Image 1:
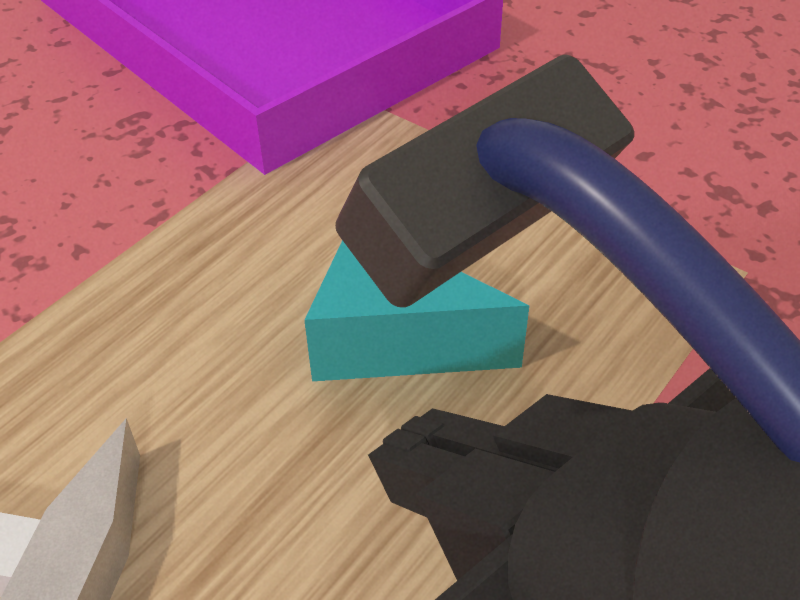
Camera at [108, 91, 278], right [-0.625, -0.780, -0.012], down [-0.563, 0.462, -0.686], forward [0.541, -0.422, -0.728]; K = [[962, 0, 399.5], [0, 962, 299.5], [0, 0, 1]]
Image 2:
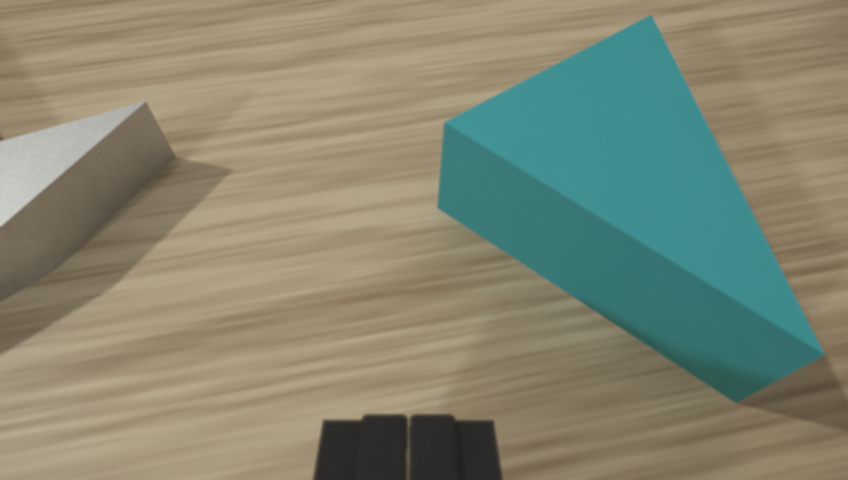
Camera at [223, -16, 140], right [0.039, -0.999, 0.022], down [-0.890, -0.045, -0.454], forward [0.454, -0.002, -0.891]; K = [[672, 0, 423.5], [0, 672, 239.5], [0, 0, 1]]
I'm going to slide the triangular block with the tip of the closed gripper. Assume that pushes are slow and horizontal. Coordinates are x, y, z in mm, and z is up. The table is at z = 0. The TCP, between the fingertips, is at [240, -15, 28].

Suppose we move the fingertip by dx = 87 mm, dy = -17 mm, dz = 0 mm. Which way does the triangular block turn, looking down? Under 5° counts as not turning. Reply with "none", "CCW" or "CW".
CW

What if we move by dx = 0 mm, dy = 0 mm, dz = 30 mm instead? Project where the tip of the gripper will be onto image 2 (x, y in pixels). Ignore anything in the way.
[408, 421]

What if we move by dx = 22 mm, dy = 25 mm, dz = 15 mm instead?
[255, 288]

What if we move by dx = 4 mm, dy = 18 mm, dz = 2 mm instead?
[299, 426]
